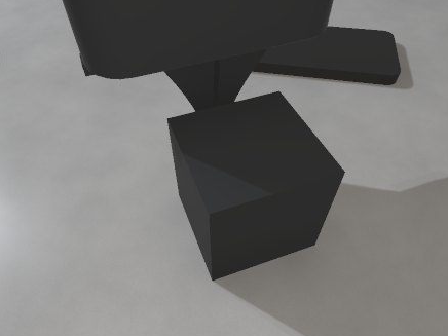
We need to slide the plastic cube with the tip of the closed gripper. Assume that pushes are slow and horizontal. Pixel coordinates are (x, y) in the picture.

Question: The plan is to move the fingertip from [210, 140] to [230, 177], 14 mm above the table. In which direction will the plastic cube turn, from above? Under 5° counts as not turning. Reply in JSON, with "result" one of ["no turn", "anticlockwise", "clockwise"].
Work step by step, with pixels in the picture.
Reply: In the picture, it goes mostly down.
The center of mass is at [245, 186]. Projected to the push's height, it's at [244, 204].
The push's line passes through the center of mass.
Pushing down, through the center of mass, slides it with almost no turn.
Answer: {"result": "no turn"}
